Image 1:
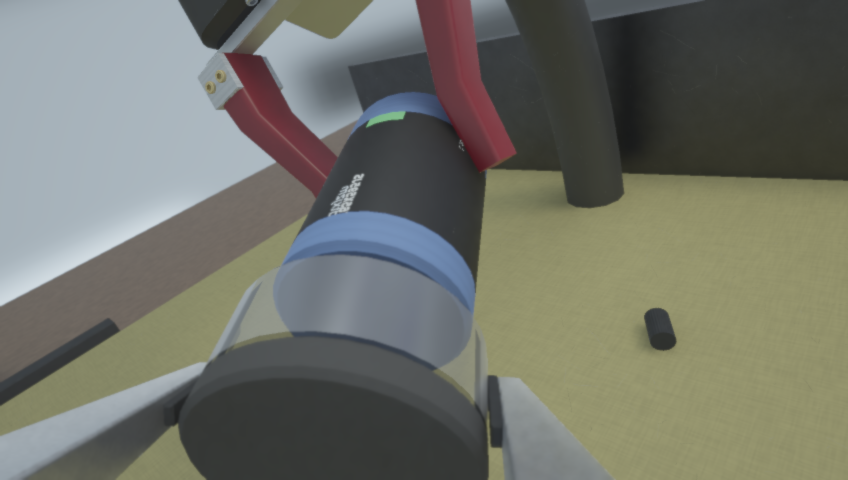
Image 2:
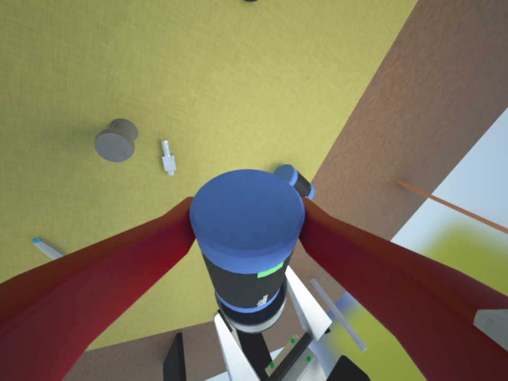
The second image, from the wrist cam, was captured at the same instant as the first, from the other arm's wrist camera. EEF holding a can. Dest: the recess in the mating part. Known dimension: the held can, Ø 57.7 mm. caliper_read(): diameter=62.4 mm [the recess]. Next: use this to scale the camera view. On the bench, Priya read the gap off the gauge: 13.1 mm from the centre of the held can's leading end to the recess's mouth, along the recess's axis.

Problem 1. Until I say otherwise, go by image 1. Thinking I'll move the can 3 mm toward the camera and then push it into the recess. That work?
No. Swing the can's back end 2° left and 4° away from the camera, pivoting on its leading end. Then make that move, and push it straight in.
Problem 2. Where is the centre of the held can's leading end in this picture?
(369, 322)
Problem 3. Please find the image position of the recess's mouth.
(360, 351)
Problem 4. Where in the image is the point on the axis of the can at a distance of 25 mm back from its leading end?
(387, 261)
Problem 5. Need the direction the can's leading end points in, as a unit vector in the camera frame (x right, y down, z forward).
[-0.16, 0.65, -0.75]
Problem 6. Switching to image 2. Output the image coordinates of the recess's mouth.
(250, 281)
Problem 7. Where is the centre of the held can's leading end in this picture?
(247, 273)
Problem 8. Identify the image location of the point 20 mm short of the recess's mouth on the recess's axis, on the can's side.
(249, 272)
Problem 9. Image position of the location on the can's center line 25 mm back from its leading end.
(247, 259)
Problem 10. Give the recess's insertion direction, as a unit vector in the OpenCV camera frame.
[0.05, 0.73, 0.69]
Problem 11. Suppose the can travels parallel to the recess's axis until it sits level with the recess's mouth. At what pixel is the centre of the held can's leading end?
(248, 279)
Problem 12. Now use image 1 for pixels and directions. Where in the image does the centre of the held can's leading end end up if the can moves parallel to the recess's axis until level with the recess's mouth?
(360, 358)
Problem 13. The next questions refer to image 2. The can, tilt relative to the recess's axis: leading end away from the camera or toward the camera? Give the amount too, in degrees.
1° away
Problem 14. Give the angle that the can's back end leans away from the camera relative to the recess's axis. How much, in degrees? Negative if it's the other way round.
-1
